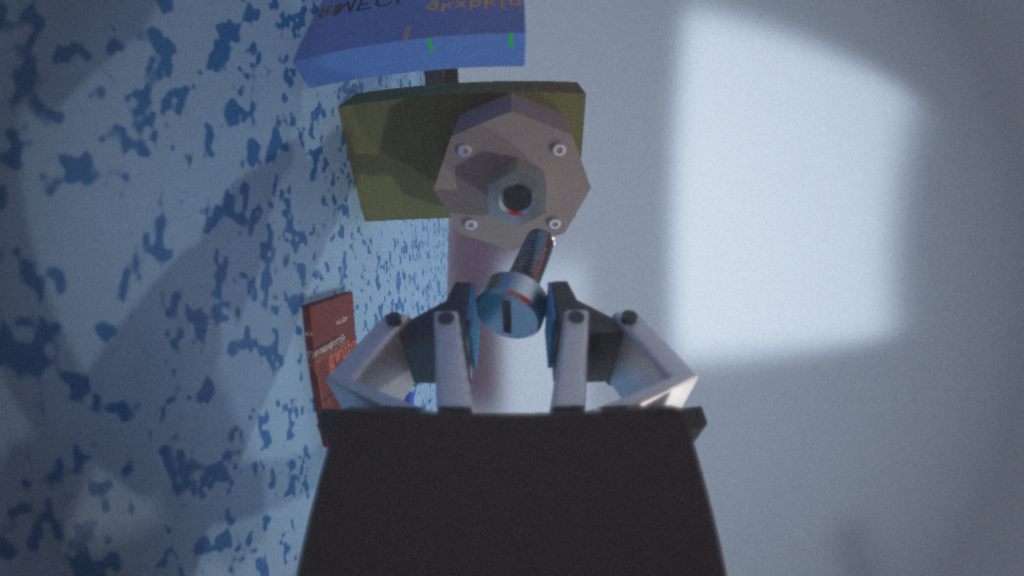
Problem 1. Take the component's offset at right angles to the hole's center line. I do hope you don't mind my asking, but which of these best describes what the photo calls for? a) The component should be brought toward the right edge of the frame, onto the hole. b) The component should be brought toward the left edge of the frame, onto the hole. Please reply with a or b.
b
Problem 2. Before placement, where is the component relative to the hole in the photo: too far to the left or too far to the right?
It's too far to the right.
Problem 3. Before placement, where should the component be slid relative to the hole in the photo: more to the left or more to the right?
It should be slid more to the left.
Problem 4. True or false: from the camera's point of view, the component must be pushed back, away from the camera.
False
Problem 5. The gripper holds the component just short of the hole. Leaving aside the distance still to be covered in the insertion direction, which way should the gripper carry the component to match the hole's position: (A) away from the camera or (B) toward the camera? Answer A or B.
B
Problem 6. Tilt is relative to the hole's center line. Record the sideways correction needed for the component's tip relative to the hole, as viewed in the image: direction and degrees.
Left, 18°
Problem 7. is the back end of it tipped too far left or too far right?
left
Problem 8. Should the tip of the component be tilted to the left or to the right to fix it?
The tip should be tilted to the left.
